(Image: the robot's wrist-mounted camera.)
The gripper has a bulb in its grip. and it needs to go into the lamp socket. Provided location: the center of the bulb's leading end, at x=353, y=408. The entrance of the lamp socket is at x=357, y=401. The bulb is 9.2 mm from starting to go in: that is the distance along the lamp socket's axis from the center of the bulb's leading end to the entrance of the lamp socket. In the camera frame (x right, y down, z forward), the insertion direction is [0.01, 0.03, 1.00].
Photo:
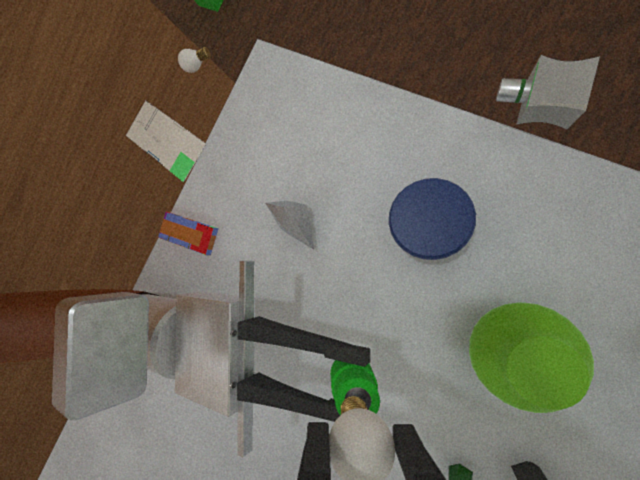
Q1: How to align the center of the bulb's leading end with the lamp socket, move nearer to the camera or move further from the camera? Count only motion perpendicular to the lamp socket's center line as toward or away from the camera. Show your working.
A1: Leading end at x=353, y=408, lamp socket at x=357, y=401
Gap along the axis ≈ 9.2 mm
Pushed straight in, it lands at x=351, y=398
Its miss has a component of 3.7 px nearer to the camera
Scale that way ≈ 2.09 px/mm
Offset = 3.7 / 2.09 = 1.8 mm
Final answer: Further

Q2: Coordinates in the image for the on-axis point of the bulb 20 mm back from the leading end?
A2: x=358, y=435

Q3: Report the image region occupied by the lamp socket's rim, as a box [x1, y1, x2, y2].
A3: [344, 387, 371, 414]

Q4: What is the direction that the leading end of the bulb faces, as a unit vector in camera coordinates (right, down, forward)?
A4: [0.01, 0.03, 1.00]

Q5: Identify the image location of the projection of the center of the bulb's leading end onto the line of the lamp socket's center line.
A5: x=360, y=411
